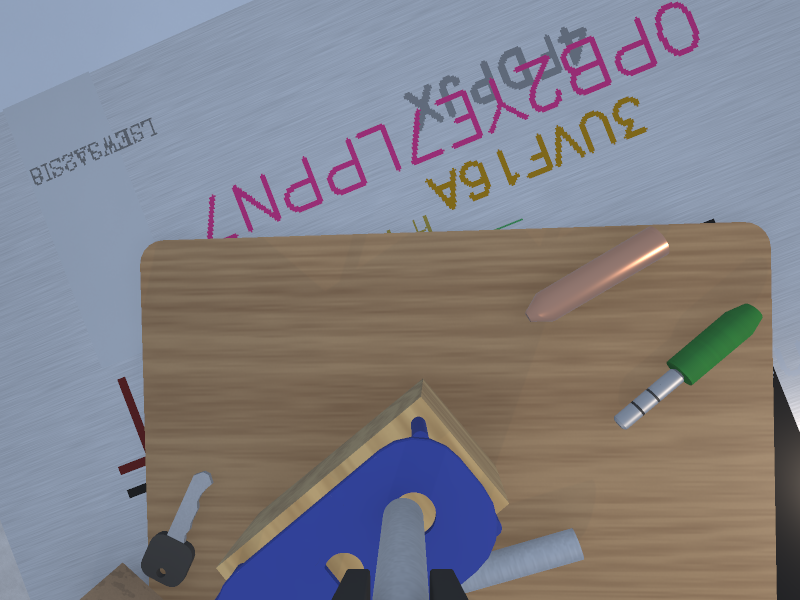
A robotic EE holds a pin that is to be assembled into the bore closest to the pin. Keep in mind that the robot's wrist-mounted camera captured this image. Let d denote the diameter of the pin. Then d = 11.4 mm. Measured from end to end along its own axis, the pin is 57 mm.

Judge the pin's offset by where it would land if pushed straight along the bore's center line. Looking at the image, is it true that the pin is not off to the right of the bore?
Yes
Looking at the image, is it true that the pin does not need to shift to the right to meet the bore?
No
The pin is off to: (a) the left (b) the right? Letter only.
a
